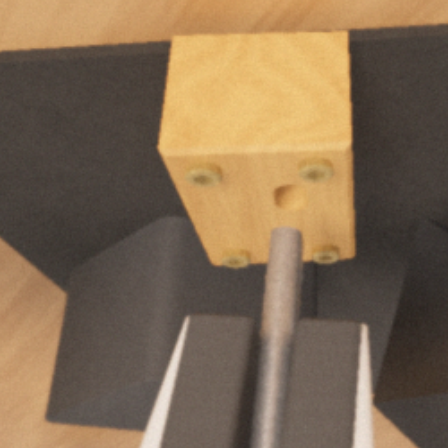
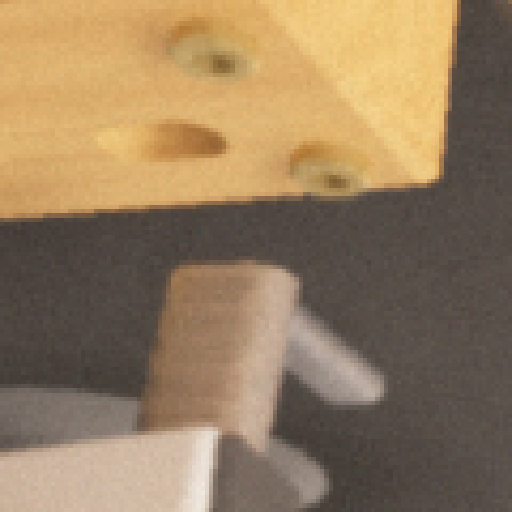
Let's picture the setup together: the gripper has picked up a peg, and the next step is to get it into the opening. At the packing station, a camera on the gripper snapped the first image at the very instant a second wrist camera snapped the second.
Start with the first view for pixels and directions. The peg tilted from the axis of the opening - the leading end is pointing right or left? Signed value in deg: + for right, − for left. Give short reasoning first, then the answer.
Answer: Leading end at (287, 237)
20 mm back along its center line: (275, 378)
If it were straight, that would be at (285, 377)
The difference has a component of 9.6 px left
At about 7.62 px/mm, that's 9.6 / 7.62 = 1.3 mm
Its tail end leans asin(1.3 / 20) = 4° that way, so its leading end points right
=> +4
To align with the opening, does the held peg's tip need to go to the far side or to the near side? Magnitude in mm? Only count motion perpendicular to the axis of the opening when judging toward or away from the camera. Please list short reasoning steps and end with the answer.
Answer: The first view: leading end at (287, 237), opening at (291, 198)
The second view: leading end at (235, 280), opening at (162, 142)
Let g be the gap along the axis, d the offset away from the first view's camera, and s the offset to the right in the first view
s ≈ -0.5 mm
In the first view it looks 5.8 mm out along the axis: 0.89 g + 0.45 d = 5.8
In the second view it looks 6.0 mm across the axis (right is positive): -0.88 d + 0.47 s = 6.0
Solving: g = 10.1 mm, d = -7.1 mm
=> far side, 7.1 mm
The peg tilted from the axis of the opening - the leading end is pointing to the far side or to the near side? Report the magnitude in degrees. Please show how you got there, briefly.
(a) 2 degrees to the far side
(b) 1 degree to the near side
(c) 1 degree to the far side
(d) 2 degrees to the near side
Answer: Leading end at (287, 237)
20 mm back along its center line: (275, 378)
If it were straight, that would be at (285, 377)
The difference has a component of 1.4 px to the far side
At about 1.88 px/mm, that's 1.4 / 1.88 = 0.7 mm
Its tail end leans asin(0.7 / 20) = 2° that way, so its leading end points to the near side
=> d
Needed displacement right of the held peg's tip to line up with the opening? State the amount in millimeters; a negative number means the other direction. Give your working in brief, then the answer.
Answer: Leading end at (287, 237), opening at (291, 198)
Gap along the axis ≈ 10.1 mm
Pushed straight in, it lands at (288, 177)
Its miss has a component of 2.9 px left
Scale that way ≈ 6.35 px/mm
Offset = 2.9 / 6.35 = 0.5 mm
=> +0.5
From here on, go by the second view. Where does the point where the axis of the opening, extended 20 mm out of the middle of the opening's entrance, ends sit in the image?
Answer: (106, 438)
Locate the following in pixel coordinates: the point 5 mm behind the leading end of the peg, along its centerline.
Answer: (218, 355)
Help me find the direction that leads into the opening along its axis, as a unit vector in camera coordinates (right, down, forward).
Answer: [0.08, -0.85, 0.51]
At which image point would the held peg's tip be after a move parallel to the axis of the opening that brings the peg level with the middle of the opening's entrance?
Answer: (258, 135)
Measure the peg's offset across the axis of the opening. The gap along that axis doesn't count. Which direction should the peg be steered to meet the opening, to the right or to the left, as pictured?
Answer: It should be steered to the left.
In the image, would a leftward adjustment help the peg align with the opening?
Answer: Yes
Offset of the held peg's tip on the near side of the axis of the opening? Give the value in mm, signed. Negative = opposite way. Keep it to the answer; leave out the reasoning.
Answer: +3.6
